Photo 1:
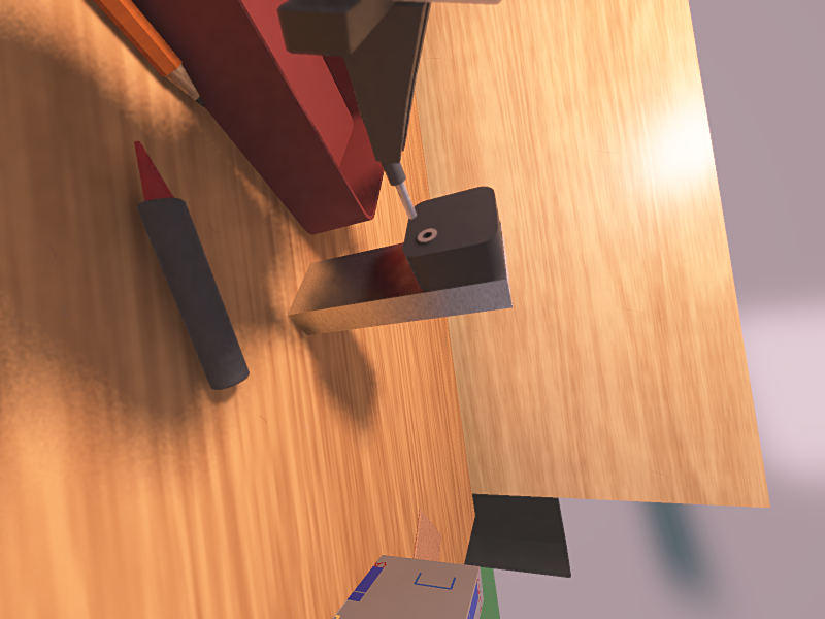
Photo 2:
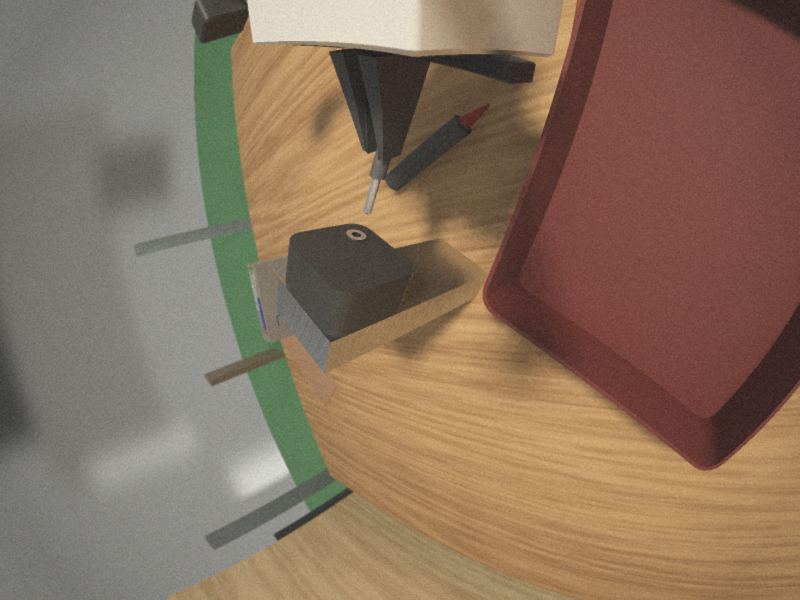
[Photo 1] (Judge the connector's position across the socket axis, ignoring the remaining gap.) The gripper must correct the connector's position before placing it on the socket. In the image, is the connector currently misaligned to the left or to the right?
To the left
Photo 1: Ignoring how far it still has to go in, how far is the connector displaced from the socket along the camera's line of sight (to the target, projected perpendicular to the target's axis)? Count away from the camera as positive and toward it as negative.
+1.0 mm
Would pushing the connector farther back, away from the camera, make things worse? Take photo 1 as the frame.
Yes
